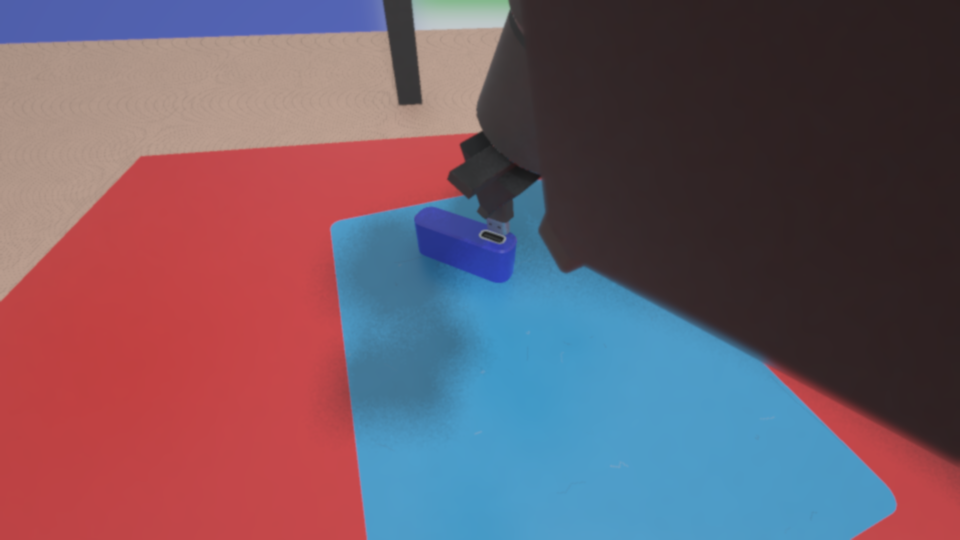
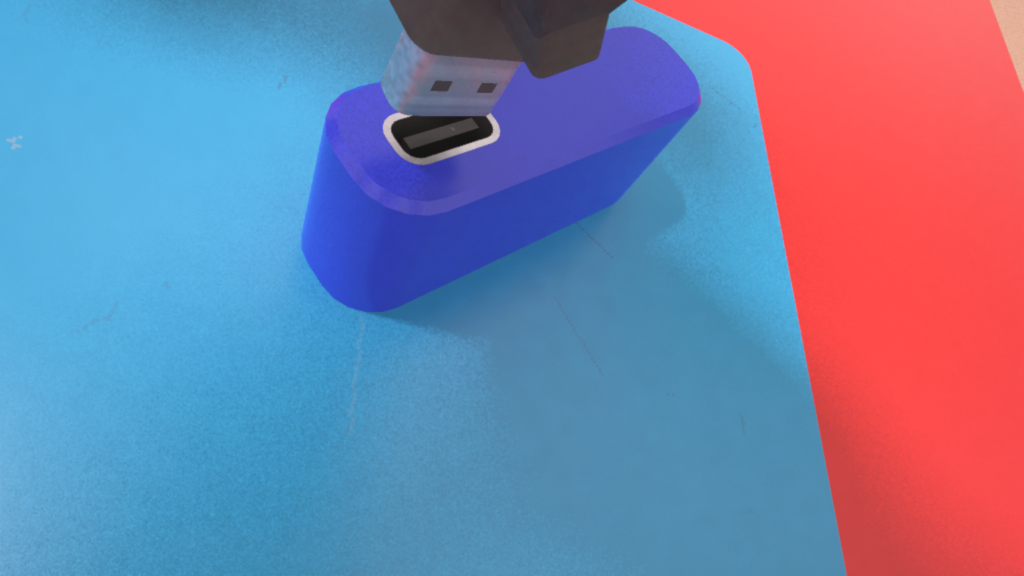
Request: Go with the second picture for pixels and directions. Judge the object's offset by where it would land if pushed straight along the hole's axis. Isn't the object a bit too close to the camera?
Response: Yes
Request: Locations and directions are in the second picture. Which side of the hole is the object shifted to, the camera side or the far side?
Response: The camera side, 3 mm.
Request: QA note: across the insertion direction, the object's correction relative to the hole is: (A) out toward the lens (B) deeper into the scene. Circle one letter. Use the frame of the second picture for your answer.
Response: B
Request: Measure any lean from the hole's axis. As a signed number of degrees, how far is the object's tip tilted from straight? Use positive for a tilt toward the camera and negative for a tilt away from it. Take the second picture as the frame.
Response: +6°
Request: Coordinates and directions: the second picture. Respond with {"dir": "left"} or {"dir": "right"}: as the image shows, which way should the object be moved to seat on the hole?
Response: {"dir": "right"}
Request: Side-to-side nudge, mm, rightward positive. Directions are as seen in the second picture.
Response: 2 mm
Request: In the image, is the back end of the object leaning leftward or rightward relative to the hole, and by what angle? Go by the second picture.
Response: Rightward, 5°
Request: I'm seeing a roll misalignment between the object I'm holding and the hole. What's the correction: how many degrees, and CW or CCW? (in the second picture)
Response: 11° CCW
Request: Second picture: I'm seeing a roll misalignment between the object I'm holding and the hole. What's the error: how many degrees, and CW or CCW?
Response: 11° CW
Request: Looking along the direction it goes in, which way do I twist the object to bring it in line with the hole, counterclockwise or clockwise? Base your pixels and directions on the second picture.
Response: Twist it 11° counterclockwise.
